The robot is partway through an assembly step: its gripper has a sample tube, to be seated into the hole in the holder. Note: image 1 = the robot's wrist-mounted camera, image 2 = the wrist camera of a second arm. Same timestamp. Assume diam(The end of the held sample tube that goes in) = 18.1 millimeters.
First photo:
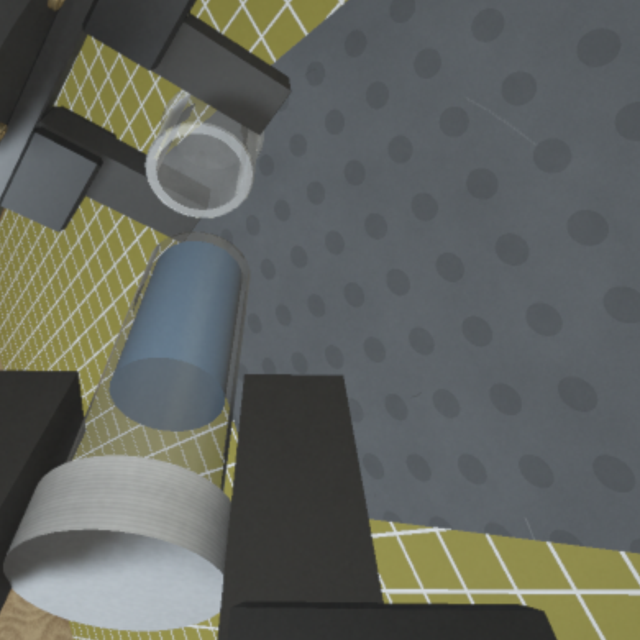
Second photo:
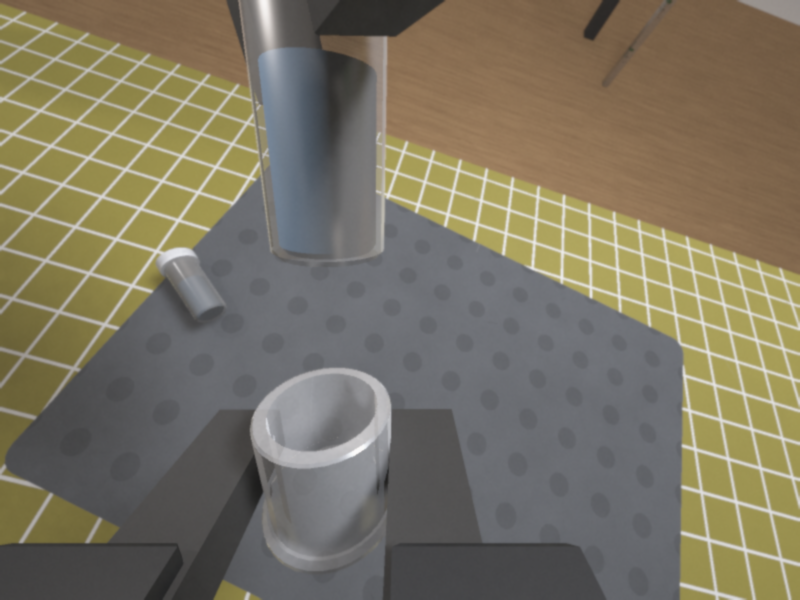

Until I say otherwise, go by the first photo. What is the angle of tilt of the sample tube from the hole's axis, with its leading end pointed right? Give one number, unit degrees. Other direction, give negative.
1.1
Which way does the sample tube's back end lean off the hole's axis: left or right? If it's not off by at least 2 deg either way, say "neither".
neither
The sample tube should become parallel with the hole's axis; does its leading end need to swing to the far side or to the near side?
Far side
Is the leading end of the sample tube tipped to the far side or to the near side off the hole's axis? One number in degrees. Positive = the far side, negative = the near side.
-1.7
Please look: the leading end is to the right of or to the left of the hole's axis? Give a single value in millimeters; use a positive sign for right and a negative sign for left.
5.0
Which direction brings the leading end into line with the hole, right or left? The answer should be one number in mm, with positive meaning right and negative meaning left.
-5.0
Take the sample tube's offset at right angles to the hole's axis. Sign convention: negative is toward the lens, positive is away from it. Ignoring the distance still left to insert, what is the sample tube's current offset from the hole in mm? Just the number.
3.6
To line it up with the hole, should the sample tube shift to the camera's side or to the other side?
the camera's side
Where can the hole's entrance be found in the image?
(199, 173)
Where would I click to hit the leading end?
(200, 269)
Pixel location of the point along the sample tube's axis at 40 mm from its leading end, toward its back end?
(135, 519)
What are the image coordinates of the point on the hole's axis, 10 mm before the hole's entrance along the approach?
(192, 196)
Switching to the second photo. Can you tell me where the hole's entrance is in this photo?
(323, 406)
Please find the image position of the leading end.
(329, 253)
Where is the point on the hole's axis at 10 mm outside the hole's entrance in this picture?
(318, 359)
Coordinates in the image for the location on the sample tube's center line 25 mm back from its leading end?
(320, 74)
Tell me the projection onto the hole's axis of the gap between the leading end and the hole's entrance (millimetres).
26.9 mm
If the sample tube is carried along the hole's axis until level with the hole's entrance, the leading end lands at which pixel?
(340, 385)
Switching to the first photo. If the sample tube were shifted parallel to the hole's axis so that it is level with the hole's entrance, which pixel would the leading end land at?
(218, 192)
